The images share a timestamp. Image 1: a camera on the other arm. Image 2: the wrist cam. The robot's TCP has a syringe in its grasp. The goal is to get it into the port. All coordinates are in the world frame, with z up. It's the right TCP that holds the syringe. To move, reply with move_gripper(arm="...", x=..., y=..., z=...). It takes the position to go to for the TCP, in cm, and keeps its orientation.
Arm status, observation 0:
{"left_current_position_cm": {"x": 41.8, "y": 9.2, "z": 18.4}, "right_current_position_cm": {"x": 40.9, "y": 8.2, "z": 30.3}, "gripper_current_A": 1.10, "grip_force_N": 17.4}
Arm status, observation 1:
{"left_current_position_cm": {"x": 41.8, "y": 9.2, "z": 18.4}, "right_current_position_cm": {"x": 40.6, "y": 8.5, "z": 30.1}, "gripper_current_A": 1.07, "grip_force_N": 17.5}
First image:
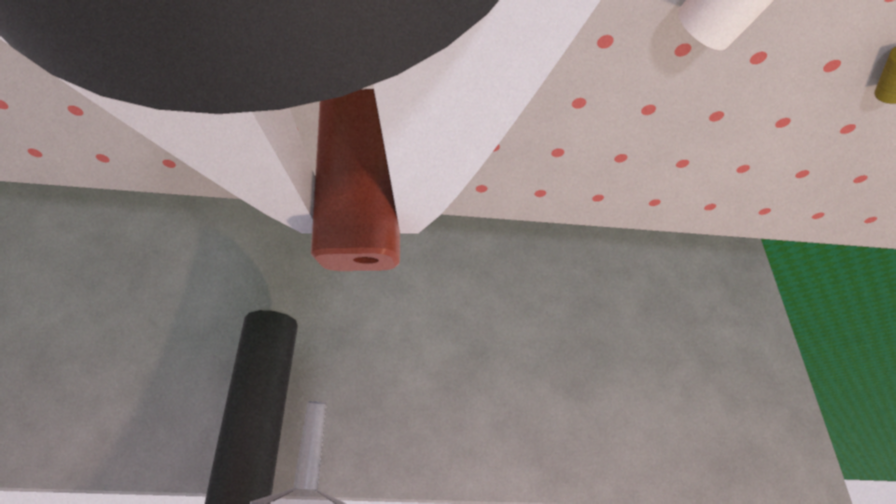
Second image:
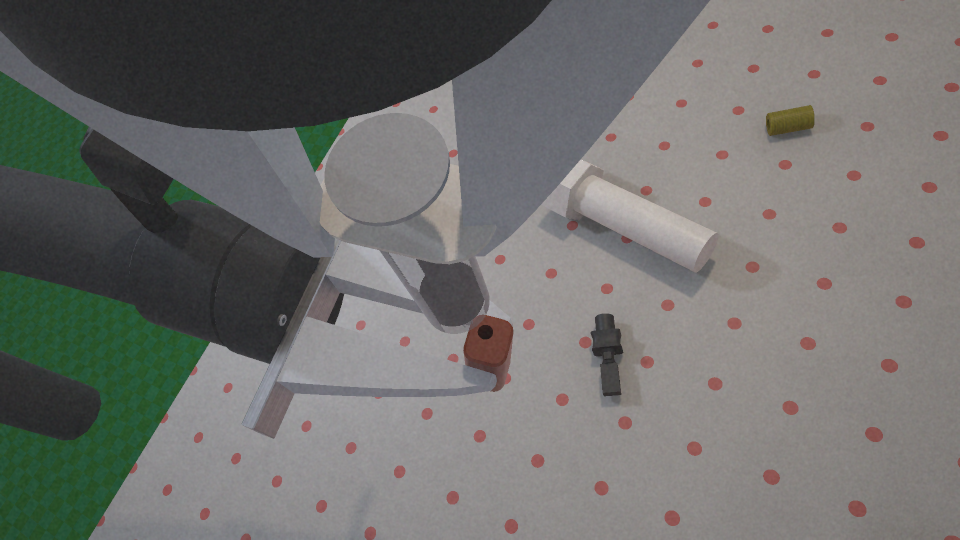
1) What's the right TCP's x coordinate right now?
40.6 cm

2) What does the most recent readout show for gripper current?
1.07 A
